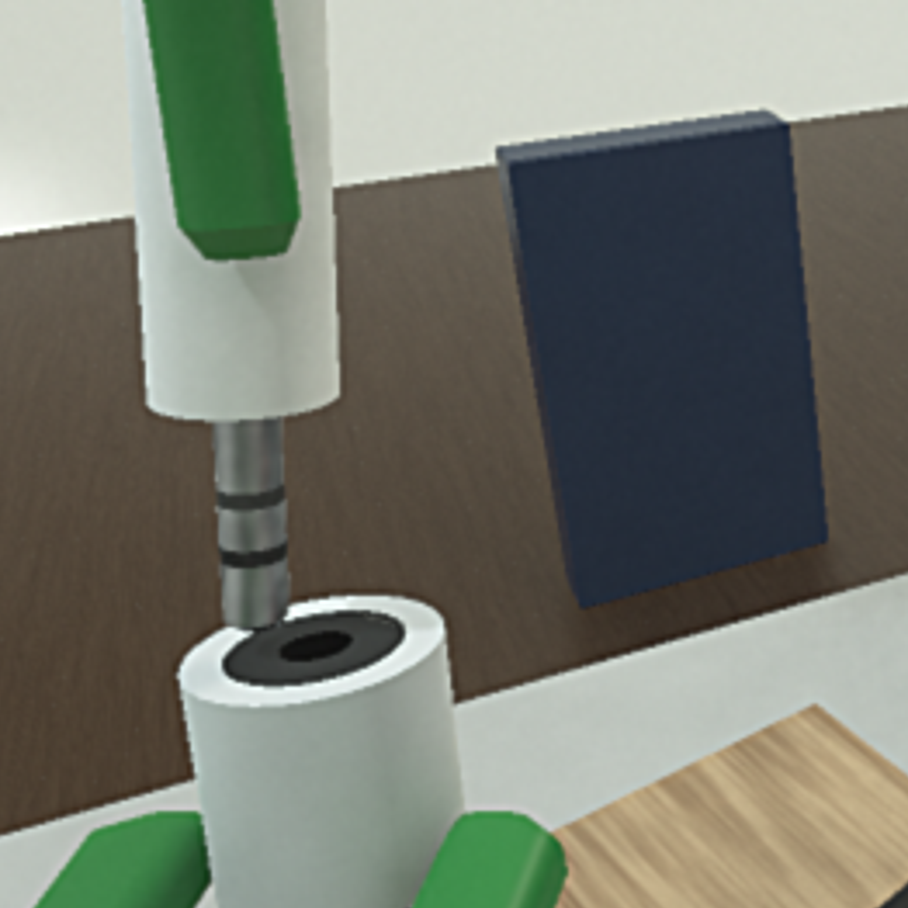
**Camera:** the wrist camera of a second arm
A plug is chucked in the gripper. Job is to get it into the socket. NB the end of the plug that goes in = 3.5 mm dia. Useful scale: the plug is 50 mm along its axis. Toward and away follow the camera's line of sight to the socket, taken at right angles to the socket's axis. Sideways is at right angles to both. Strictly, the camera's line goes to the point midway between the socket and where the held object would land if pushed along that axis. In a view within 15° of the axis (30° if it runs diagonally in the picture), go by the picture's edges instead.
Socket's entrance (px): [316, 646]
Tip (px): [257, 623]
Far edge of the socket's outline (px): [313, 633]
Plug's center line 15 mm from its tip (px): [245, 379]
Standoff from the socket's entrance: 2.0 mm
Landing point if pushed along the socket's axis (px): [262, 654]
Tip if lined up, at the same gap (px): [311, 616]
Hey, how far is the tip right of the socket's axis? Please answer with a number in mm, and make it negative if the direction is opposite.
-2.9
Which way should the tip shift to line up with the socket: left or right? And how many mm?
2.9 mm right
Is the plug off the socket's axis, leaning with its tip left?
Yes
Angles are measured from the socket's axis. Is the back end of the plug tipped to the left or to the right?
right
